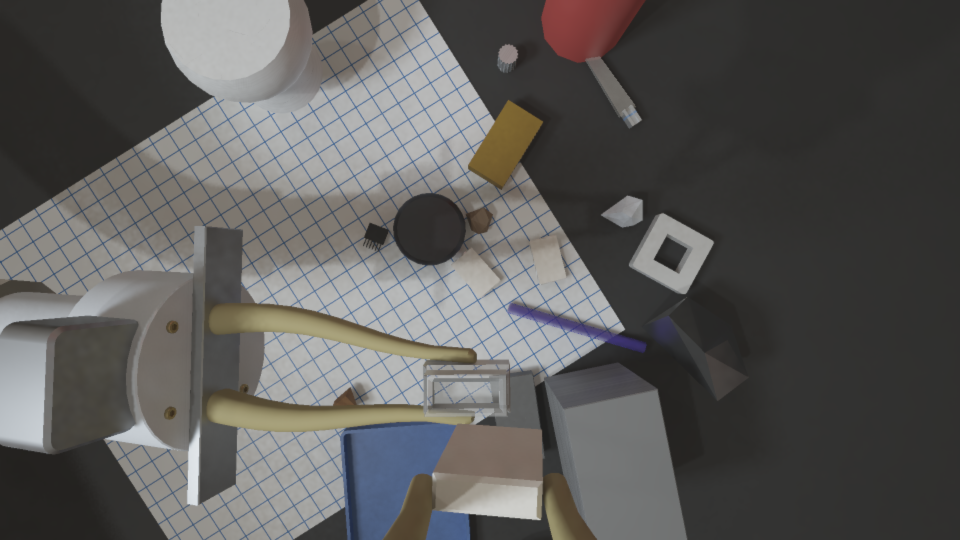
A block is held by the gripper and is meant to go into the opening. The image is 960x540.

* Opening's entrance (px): [465, 395]
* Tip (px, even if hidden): [498, 439]
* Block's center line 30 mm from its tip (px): [488, 484]
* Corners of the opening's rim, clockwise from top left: [431, 383], [499, 382], [499, 408], [432, 409]
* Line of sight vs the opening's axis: 13.4°
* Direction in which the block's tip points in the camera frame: [0.10, -0.01, 0.99]
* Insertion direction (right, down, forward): [0.01, -0.01, 1.00]
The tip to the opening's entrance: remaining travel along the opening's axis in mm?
Hard to tell from nearly end-on: probably 42 to 63 mm. A side view would help.
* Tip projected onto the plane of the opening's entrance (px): [495, 396]
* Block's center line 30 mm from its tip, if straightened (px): [502, 485]
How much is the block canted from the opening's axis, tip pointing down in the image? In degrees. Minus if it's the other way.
0.0
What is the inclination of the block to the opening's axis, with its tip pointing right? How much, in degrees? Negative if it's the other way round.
+5.3
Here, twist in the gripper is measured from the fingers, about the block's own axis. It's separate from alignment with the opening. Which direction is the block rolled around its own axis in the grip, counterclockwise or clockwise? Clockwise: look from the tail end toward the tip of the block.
Clockwise
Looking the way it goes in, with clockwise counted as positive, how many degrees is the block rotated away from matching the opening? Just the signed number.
+3.0
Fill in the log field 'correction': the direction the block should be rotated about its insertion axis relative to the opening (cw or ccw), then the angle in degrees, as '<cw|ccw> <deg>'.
ccw 3.0
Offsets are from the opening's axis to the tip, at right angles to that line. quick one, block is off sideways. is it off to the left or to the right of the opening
to the right
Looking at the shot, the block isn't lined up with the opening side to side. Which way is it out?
Right
